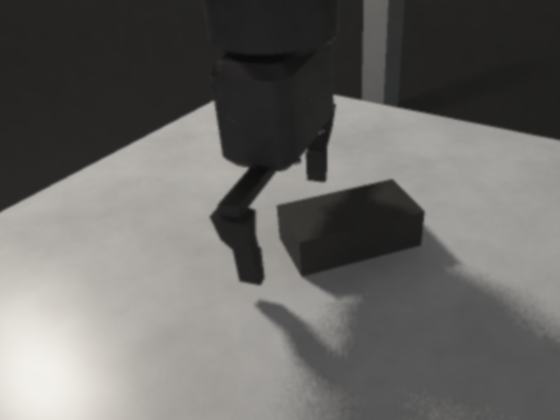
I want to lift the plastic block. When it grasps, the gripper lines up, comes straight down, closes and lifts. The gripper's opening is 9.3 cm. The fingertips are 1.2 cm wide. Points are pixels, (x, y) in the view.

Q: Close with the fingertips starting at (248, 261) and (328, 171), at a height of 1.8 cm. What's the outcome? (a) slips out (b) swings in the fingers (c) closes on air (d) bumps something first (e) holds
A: a
